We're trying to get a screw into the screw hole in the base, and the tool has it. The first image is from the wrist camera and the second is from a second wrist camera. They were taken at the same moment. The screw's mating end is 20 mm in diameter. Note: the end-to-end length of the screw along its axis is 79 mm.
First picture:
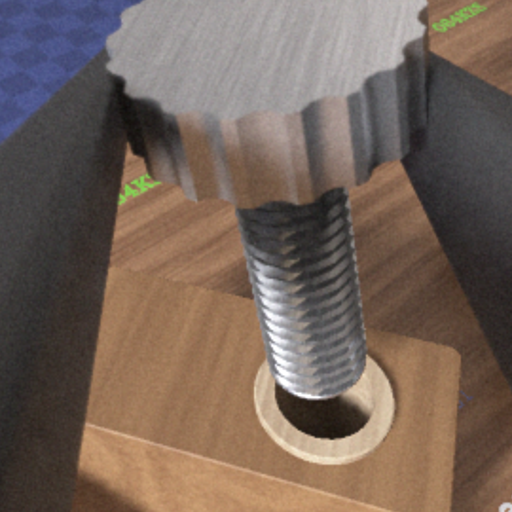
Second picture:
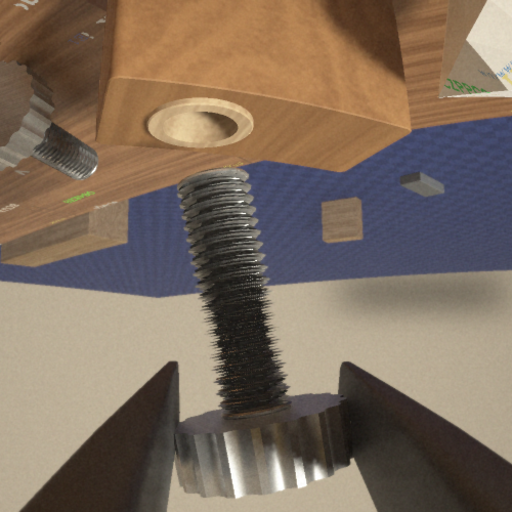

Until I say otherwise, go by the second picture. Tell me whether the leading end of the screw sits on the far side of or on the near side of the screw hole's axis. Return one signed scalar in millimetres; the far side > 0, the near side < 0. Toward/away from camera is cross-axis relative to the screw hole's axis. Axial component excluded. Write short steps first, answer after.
The second picture: tip at (211, 179), screw hole at (200, 128)
The first picture: tip at (317, 359), screw hole at (324, 393)
Let g be the gap along the axis, d the offset away from the second picture's camera, and s the offset to the right in the second picture
s ≈ 3.3 mm
In the second picture it looks 14.0 mm out along the axis: 0.9 g + 0.43 d - 0.01 s = 14.0
In the first picture it looks 6.1 mm out along the axis: 0.57 g + 0.8 d - 0.19 s = 6.1
Solving: g = 17.5 mm, d = -4.1 mm
=> -4.1
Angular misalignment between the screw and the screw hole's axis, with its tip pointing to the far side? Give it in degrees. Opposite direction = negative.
-2
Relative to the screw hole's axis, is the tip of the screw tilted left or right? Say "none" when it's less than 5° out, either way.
left
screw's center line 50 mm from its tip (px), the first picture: (286, 169)
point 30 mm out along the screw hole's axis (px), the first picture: (338, 303)
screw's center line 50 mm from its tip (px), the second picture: (247, 361)
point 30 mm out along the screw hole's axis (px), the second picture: (199, 227)
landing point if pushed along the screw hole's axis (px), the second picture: (212, 122)
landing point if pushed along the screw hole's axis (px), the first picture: (310, 410)
